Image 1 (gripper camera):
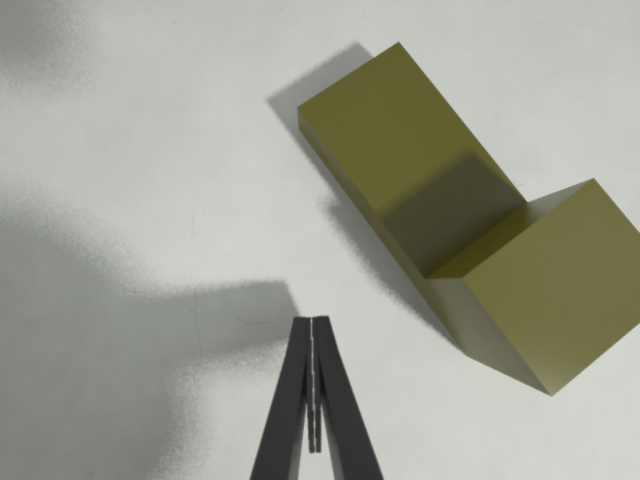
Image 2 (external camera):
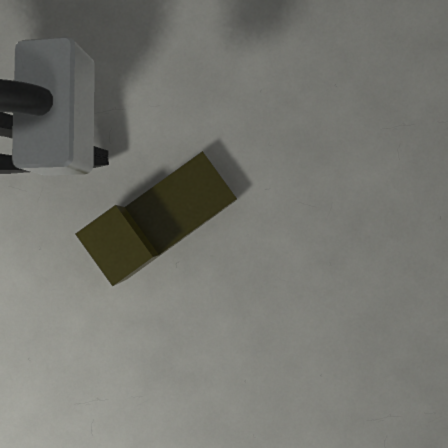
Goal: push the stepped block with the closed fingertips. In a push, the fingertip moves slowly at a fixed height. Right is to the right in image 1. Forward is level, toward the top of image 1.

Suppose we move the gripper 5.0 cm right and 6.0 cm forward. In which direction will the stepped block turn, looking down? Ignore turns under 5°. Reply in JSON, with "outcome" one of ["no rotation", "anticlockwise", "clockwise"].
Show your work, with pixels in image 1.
The push goes from (311, 336) to (445, 170).
In image 1, it goes mostly up.
The center of mass is at (462, 223).
The push's line passes left of the center of mass.
Pushing up, left of the center of mass, turns it clockwise.
Answer: {"outcome": "clockwise"}

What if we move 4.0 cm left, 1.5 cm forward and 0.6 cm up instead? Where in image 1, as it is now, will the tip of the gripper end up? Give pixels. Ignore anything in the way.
(189, 292)

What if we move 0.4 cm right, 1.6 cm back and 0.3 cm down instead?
(321, 382)

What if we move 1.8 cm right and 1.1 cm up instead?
(369, 341)

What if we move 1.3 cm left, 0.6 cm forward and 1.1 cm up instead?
(269, 321)
